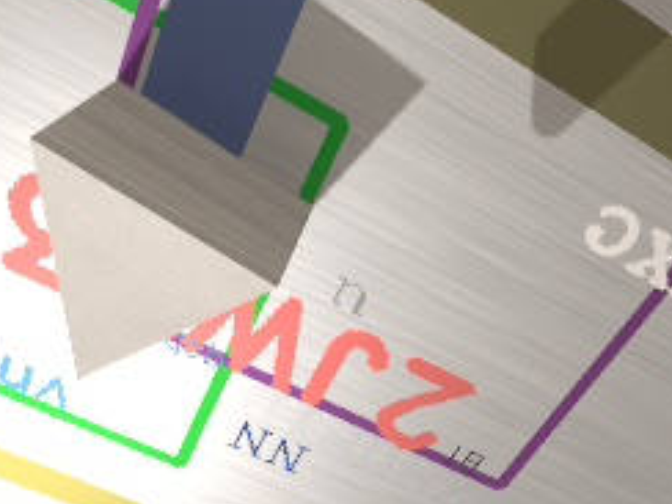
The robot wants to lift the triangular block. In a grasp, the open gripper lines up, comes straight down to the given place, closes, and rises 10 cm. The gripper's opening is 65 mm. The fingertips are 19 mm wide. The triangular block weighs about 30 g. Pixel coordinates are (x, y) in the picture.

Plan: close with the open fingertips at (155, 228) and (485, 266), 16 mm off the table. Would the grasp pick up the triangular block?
No.
